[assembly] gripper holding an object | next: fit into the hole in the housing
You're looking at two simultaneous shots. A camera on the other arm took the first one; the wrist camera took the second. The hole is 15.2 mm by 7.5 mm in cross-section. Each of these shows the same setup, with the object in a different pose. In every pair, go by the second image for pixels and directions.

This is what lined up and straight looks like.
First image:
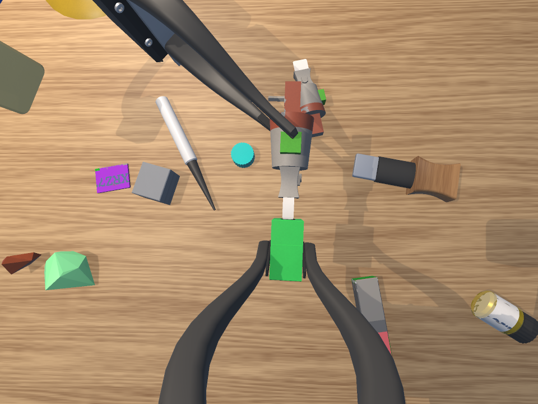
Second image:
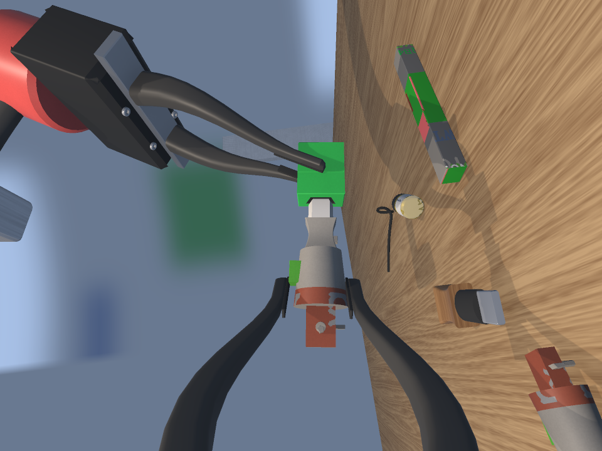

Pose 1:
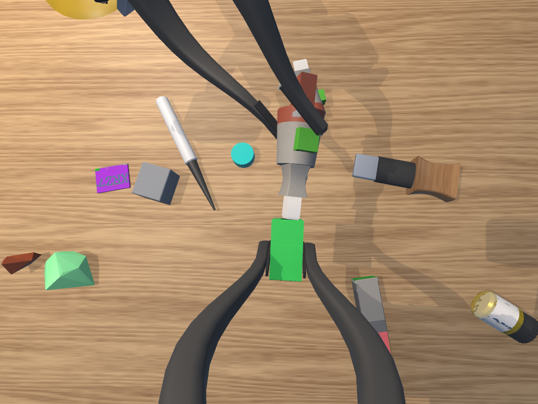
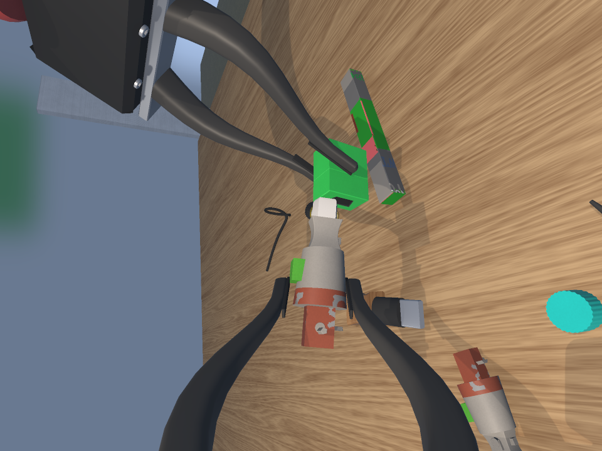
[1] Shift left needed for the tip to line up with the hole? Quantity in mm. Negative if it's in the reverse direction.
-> -8

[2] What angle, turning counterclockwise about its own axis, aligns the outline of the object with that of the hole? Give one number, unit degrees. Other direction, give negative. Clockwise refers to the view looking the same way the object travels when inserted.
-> -18.8

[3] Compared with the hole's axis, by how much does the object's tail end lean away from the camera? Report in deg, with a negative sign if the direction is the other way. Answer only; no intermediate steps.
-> 2.1

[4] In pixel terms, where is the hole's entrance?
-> (340, 201)

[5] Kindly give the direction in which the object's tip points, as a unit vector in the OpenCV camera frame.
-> [0.08, -0.95, 0.30]

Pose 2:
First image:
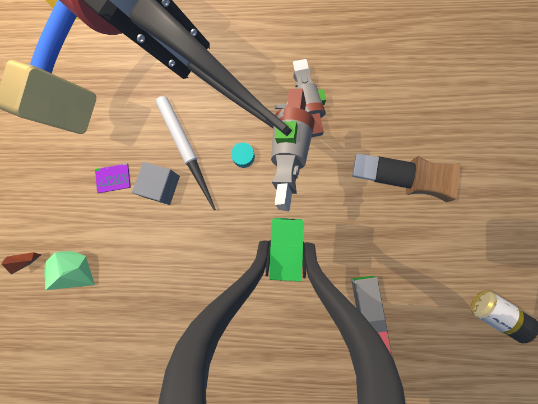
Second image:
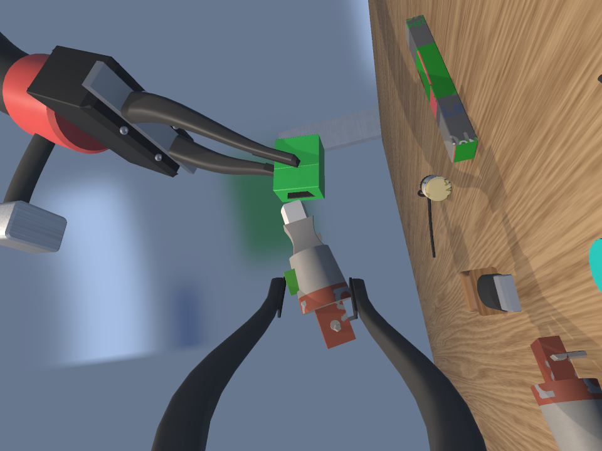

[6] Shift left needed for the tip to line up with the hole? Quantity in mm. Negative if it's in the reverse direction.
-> -4

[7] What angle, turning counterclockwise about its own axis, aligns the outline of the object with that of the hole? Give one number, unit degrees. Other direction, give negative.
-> 13.0

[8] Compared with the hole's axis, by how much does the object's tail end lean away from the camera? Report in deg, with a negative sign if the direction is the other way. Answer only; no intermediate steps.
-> 0.1

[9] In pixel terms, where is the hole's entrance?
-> (299, 195)

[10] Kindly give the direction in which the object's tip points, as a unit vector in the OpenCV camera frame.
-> [-0.32, -0.90, 0.29]

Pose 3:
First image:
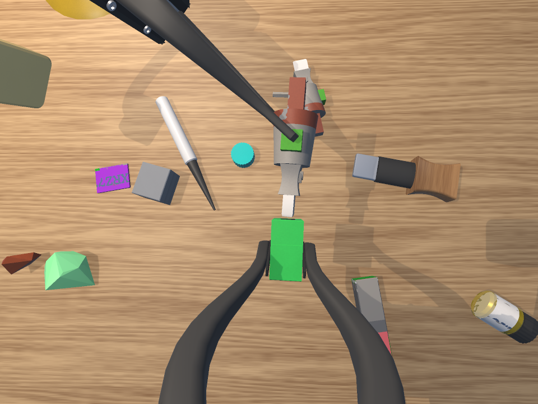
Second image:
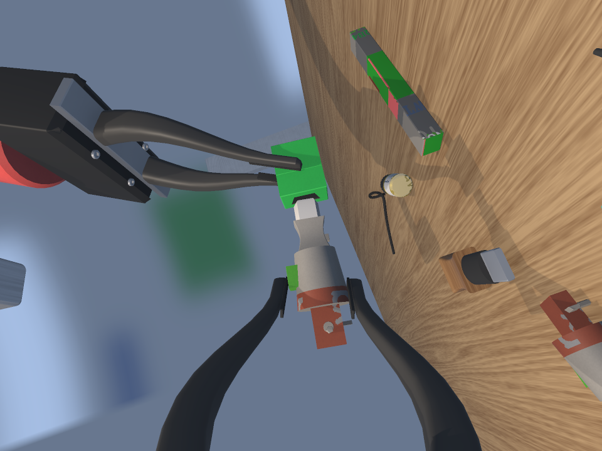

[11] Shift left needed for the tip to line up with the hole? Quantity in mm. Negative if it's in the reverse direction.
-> 0

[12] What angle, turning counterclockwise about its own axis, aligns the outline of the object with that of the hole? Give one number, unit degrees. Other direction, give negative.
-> 4.4

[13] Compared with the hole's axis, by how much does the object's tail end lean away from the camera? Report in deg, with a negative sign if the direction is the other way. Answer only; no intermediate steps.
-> 2.3

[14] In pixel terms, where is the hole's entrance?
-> (305, 198)

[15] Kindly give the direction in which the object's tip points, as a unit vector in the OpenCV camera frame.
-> [-0.16, -0.94, 0.31]
